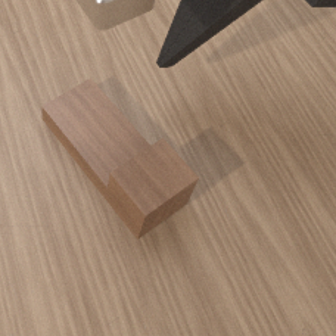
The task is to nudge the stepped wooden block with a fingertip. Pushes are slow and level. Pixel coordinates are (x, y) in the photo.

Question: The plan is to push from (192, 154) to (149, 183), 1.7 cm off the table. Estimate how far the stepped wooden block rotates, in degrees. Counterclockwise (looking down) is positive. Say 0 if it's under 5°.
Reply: -19
